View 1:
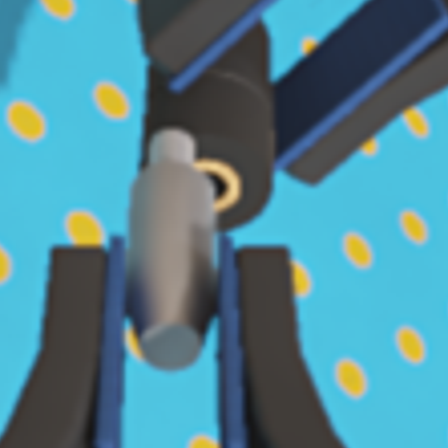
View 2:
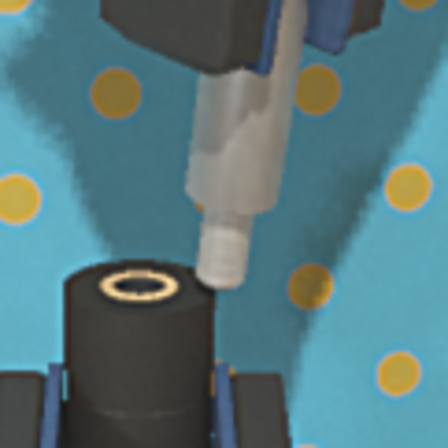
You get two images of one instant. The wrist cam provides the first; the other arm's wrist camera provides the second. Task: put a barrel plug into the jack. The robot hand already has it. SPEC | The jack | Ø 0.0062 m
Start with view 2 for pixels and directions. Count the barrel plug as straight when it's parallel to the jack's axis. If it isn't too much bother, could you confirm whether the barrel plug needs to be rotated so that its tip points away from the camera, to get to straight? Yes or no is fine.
No
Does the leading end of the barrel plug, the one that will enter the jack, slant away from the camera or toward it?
away
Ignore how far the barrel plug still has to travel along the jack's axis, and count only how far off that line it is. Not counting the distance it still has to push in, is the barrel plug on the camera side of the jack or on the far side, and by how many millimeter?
On the camera side, 2.7 mm.
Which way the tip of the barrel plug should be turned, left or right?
It should be turned to the right.
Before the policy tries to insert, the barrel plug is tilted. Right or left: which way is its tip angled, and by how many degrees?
Left, 5 degrees
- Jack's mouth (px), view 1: (205, 186)
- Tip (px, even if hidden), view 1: (171, 145)
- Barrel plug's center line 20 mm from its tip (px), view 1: (171, 242)
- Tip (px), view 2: (219, 281)
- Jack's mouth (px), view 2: (139, 285)
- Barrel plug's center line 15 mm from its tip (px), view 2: (236, 159)
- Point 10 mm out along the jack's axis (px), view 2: (139, 202)
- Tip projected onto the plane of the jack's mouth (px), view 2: (218, 295)
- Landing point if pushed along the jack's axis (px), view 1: (172, 136)
